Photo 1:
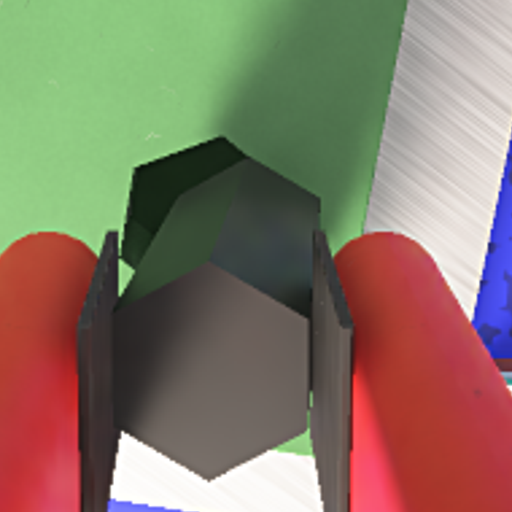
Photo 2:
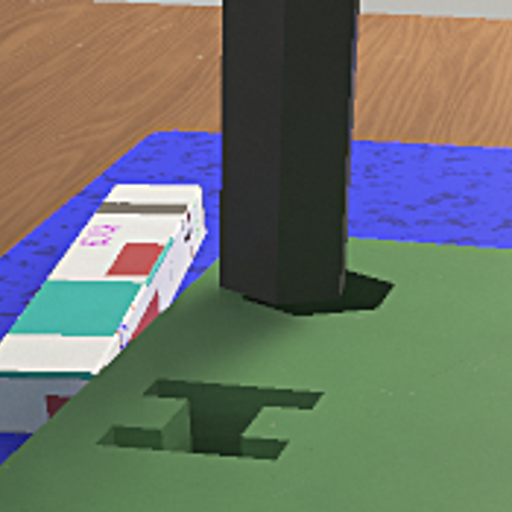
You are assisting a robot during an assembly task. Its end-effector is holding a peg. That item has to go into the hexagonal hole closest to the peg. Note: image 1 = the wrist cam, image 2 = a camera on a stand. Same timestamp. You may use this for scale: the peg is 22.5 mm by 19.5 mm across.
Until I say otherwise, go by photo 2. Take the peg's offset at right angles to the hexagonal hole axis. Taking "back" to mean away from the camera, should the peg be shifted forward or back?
forward

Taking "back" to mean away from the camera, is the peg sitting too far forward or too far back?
too far back

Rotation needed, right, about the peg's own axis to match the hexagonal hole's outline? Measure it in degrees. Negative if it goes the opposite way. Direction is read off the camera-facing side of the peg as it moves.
-10

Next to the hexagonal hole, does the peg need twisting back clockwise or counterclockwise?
clockwise

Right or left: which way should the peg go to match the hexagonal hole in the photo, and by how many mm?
Right, 5.7 mm

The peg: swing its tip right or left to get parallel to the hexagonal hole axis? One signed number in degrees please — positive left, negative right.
-5

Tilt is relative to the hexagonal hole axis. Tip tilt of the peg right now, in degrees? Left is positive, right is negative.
+5°
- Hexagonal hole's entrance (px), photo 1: [206, 226]
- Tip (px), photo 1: [249, 236]
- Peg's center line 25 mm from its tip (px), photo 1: [235, 280]
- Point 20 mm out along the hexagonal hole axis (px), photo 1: [205, 262]
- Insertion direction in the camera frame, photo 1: [0.00, -0.18, 0.98]
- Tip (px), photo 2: [283, 281]
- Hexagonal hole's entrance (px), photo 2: [319, 291]
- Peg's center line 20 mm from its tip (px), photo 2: [287, 159]
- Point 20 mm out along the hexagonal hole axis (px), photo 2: [313, 167]
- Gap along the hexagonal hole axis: 1.1 mm
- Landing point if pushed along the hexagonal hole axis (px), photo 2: [284, 288]
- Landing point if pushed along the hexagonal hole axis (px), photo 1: [249, 234]

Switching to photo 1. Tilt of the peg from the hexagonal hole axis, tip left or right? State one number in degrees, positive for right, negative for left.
5

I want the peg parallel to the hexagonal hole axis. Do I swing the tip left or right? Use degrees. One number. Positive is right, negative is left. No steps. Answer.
-5

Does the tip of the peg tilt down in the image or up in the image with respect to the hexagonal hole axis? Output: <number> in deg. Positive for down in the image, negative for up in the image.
1

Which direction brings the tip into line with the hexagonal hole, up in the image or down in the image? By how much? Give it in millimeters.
1.2 mm up
